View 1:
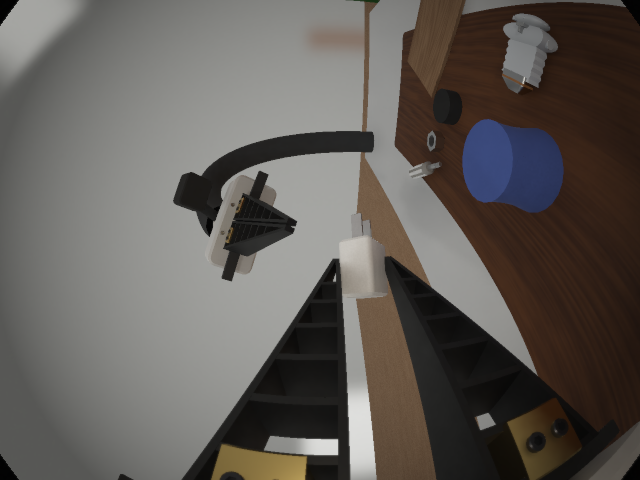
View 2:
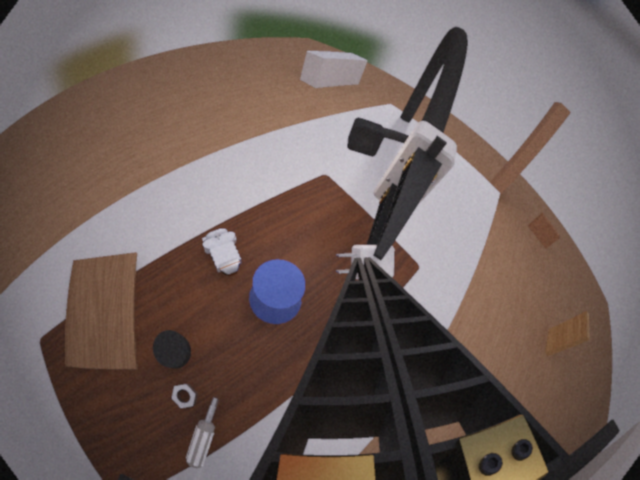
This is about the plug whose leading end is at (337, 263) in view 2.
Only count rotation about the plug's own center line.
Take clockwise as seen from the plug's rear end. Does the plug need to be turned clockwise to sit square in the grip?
yes
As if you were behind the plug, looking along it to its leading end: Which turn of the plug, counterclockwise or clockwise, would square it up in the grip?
clockwise
